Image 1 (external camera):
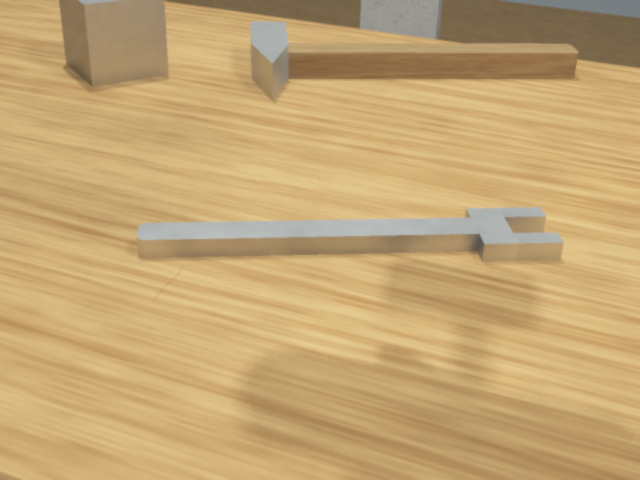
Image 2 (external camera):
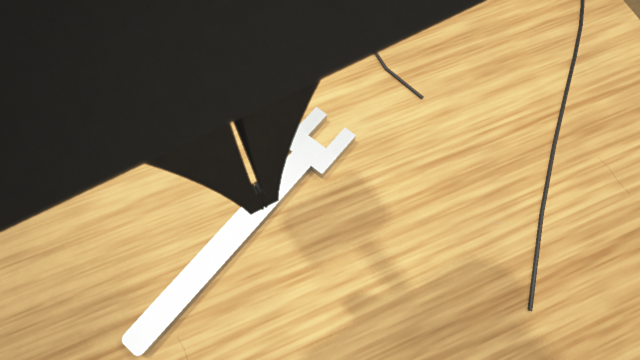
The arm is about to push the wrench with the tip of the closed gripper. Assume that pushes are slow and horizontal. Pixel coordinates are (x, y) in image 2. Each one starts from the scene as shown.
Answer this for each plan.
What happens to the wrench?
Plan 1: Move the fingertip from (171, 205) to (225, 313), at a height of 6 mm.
It slides, and turns counterclockwise by about 20° (seen from above).
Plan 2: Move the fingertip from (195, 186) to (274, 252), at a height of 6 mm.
It slides, and turns counterclockwise by about 25° (seen from above).
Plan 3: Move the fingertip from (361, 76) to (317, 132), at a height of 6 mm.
It slides along with almost no turn.
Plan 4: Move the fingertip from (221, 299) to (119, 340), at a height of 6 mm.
It slides, and turns clockwise by about 5° (seen from above).
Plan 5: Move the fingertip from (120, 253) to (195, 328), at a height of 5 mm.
It slides, and turns counterclockwise by about 15° (seen from above).
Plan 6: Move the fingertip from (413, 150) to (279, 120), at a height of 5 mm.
It slides, and turns counterclockwise by about 25° (seen from above).
